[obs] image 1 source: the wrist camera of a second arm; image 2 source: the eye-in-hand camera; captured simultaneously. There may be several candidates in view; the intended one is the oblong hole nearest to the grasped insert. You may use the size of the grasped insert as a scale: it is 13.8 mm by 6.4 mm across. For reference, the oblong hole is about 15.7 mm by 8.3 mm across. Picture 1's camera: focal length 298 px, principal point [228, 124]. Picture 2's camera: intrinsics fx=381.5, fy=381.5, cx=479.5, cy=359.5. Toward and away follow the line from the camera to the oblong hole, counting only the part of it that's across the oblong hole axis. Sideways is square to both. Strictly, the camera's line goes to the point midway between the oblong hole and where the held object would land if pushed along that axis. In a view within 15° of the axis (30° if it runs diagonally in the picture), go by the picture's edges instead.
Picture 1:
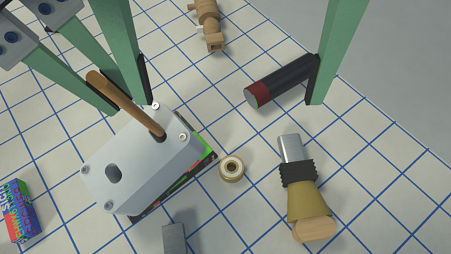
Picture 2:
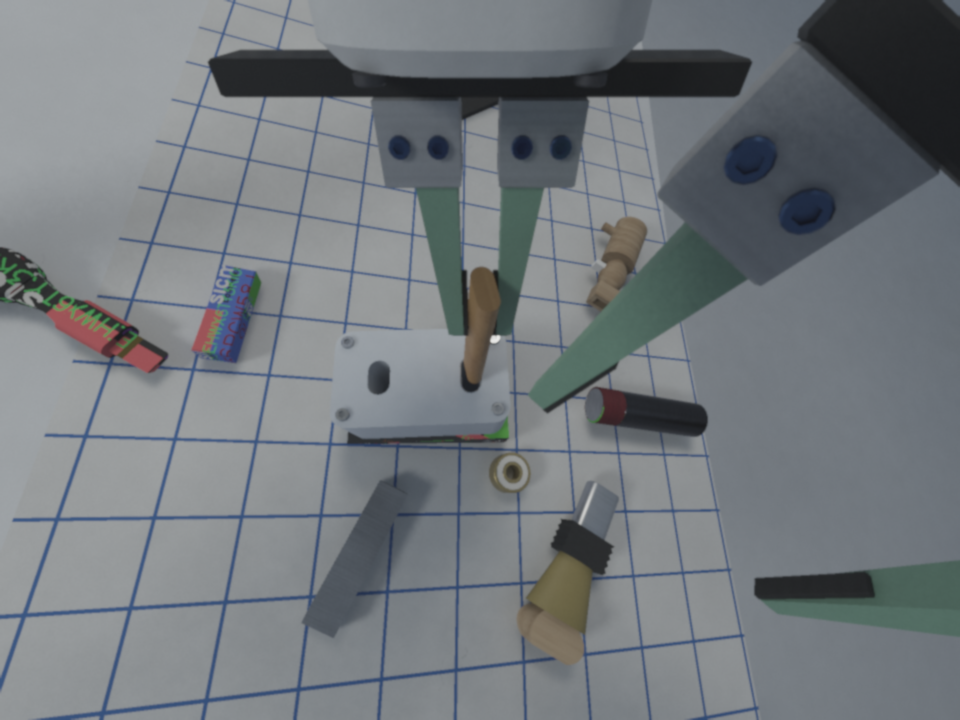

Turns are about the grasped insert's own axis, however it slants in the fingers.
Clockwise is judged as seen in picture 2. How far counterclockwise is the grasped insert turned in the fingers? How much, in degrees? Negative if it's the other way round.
13
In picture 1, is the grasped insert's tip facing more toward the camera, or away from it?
away
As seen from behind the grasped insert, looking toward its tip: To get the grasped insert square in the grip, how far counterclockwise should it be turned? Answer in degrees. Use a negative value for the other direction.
-13
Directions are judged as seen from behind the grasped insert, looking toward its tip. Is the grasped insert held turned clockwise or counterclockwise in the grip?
counterclockwise
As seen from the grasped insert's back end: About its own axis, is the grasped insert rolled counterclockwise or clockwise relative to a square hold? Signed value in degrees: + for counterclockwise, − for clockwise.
13
